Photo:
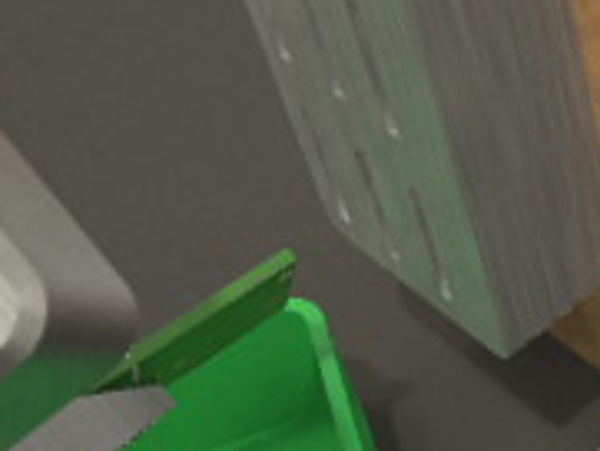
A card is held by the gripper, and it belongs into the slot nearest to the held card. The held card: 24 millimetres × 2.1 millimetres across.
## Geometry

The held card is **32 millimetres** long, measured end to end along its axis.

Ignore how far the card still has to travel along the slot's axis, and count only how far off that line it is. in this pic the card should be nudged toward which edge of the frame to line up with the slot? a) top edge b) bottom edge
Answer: a

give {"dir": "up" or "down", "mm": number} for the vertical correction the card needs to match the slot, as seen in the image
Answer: {"dir": "up", "mm": 1}

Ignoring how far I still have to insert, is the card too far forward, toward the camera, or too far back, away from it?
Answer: It's too far back.
